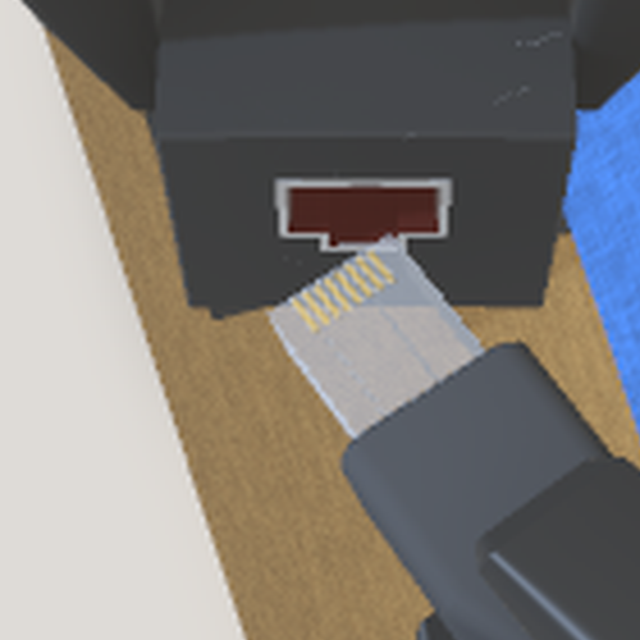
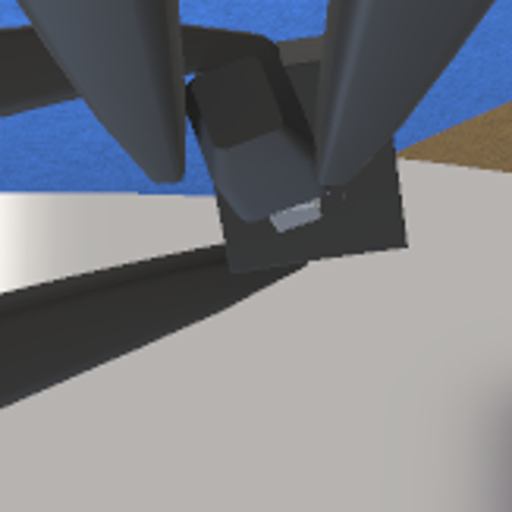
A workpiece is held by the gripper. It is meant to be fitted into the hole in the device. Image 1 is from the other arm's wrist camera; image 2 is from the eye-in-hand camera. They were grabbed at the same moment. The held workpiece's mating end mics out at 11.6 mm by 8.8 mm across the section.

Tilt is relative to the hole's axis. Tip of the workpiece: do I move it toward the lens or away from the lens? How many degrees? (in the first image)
Toward the lens, 8°
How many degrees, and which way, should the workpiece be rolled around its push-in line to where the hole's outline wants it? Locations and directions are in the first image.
12° clockwise.
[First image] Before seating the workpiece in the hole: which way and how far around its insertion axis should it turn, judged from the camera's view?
clockwise 12°
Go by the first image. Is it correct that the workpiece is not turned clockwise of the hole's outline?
Yes
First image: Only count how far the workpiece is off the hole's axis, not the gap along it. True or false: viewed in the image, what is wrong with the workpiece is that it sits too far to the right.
False
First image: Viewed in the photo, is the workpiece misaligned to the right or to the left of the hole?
Left
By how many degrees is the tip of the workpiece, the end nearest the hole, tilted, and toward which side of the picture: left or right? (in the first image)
31° to the left
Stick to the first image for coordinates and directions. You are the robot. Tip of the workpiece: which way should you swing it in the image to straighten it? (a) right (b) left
a
